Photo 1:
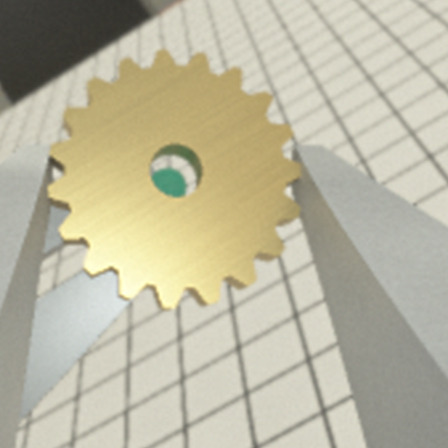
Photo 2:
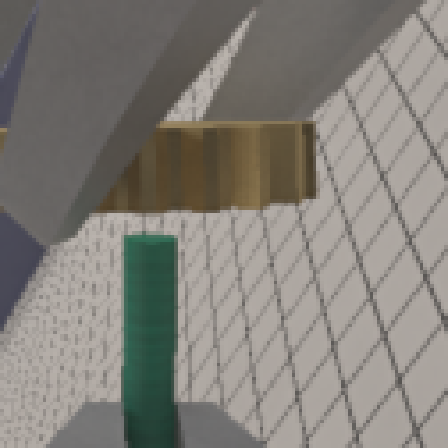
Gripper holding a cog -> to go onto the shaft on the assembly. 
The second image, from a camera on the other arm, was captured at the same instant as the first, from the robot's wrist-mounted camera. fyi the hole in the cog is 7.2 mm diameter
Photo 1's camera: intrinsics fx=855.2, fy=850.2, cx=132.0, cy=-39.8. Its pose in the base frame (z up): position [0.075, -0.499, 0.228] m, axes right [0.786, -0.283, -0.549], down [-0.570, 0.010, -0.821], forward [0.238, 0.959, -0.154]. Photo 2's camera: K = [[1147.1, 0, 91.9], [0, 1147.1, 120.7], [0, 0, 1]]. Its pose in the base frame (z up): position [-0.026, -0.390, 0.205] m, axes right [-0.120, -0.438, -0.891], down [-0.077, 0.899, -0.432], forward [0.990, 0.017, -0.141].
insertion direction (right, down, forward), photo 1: [-0.01, 0.37, 0.93]
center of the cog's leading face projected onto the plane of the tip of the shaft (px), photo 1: (169, 184)
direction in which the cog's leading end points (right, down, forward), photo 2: [0.03, 1.00, 0.02]
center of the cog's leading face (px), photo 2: (148, 198)
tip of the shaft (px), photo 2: (150, 237)
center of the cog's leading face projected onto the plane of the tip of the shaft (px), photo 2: (147, 237)
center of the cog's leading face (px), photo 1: (170, 180)
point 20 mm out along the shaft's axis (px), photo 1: (175, 167)
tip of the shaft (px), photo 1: (167, 186)
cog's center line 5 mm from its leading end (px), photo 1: (174, 173)
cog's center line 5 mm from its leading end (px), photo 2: (146, 150)
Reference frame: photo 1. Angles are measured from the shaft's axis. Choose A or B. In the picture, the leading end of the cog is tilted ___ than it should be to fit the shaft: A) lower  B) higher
A
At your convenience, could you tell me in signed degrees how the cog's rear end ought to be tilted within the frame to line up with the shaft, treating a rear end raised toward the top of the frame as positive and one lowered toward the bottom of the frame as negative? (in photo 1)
-3.1°
